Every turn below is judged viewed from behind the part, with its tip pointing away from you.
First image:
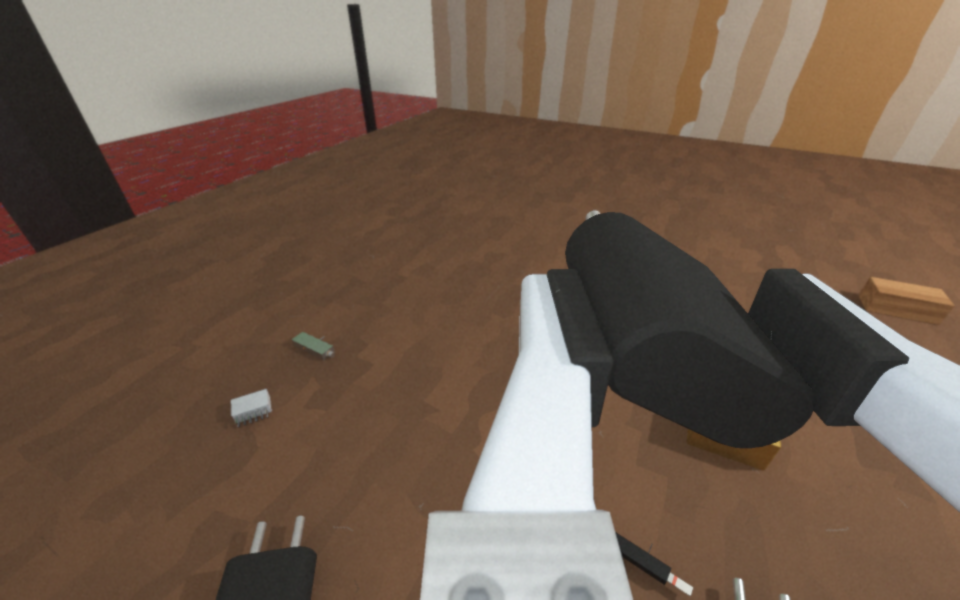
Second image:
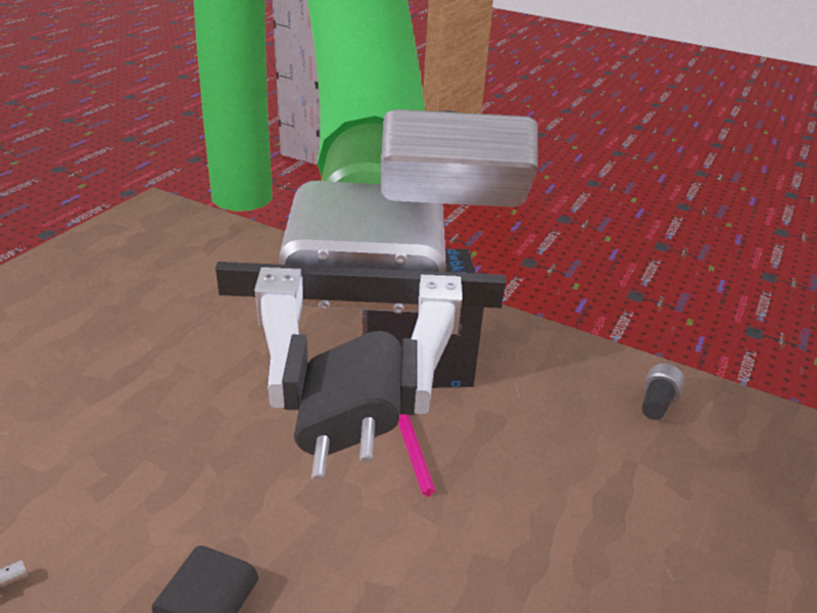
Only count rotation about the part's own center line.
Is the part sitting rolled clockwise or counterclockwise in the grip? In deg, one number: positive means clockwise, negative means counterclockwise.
31

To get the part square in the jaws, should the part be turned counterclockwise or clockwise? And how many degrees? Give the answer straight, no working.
counterclockwise, 31°

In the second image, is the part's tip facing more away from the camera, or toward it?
toward
